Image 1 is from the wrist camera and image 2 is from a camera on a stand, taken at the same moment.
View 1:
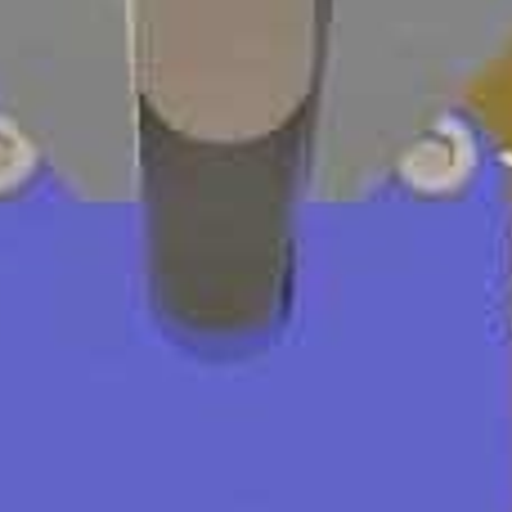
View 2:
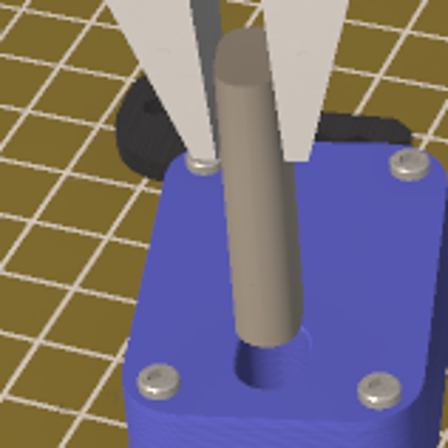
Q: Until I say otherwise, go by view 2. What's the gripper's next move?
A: It's lined up and straight, so guide it straight in.
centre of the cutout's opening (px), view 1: [218, 264]
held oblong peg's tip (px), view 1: [217, 235]
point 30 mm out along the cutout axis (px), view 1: [222, 135]
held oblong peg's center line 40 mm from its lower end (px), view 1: [223, 31]
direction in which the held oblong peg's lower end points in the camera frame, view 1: [0.00, 0.17, 0.99]
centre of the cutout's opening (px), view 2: [272, 354]
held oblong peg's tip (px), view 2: [269, 315]
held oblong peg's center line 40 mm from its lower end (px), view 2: [251, 72]
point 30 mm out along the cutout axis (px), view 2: [258, 177]
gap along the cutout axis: 7 mm
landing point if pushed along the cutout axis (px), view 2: [273, 355]
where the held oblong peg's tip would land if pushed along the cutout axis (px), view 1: [217, 261]
